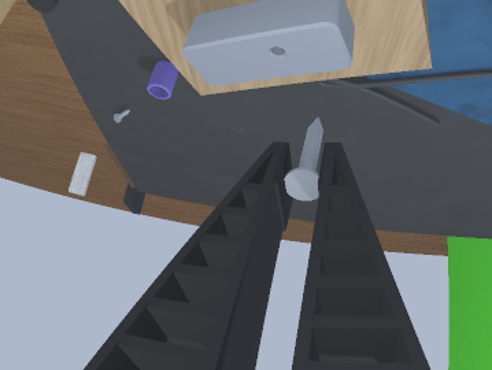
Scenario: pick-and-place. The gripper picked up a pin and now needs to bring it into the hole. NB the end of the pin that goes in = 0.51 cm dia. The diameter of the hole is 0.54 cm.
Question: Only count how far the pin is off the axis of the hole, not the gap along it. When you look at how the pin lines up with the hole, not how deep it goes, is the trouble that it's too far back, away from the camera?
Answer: No
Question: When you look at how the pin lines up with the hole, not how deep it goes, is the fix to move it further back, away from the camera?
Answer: Yes
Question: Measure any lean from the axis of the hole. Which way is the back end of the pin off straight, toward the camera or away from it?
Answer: Toward the camera, by 27°.
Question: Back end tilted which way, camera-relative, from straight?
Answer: Toward the camera.
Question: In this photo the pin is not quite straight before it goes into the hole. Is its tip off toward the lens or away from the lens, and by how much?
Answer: Away from the lens, 27°
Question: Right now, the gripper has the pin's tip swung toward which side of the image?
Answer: Right
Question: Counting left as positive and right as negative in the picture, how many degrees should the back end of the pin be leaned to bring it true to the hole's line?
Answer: -5°
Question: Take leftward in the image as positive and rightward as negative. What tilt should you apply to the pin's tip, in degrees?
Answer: 5°
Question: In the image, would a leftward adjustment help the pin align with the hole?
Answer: Yes
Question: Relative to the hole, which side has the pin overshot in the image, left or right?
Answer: Right
